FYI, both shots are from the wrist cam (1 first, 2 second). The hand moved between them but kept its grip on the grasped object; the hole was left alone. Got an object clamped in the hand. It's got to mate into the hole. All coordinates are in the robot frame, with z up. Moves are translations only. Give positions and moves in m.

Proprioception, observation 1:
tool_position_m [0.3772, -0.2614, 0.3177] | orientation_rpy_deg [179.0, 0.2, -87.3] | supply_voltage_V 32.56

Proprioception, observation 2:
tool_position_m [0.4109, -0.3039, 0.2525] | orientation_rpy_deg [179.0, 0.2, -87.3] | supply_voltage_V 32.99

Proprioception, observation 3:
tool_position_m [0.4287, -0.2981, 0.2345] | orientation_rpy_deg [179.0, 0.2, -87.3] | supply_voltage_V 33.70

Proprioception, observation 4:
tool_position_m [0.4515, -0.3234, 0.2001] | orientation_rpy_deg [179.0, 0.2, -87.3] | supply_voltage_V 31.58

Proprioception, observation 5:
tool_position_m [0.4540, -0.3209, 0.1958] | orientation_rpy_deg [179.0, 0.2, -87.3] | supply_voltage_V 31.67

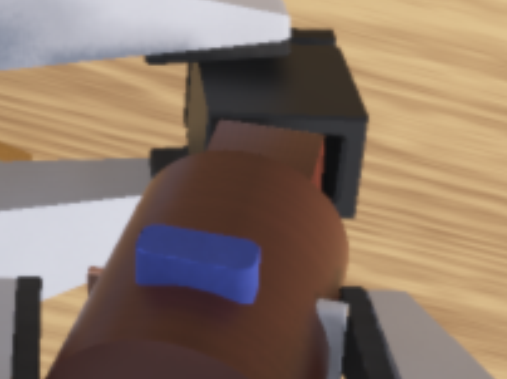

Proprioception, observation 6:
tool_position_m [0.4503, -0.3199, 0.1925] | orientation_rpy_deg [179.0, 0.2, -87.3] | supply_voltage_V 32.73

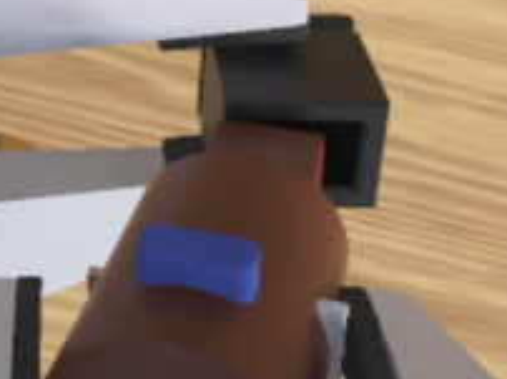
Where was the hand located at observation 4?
[0.4515, -0.3234, 0.2001]
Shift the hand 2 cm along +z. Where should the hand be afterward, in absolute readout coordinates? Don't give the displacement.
[0.4503, -0.3199, 0.2125]
